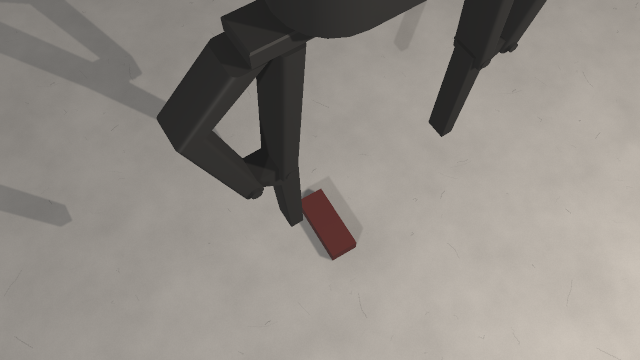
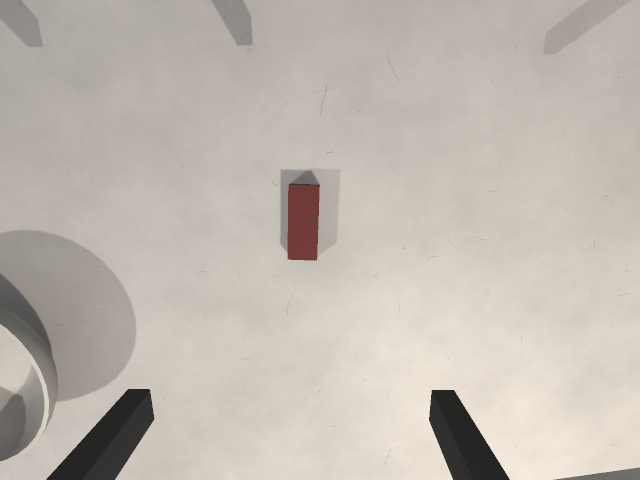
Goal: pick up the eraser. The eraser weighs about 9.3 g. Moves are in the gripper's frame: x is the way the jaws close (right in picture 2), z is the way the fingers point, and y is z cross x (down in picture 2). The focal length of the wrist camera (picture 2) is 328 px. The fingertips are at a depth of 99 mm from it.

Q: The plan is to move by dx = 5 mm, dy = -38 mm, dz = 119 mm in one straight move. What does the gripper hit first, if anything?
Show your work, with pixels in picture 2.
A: Path of the gripper's tip: [290, 405] to [315, 215]
Height above the table: 143 mm to 24 mm
Nothing is in the way.
Answer: Nothing
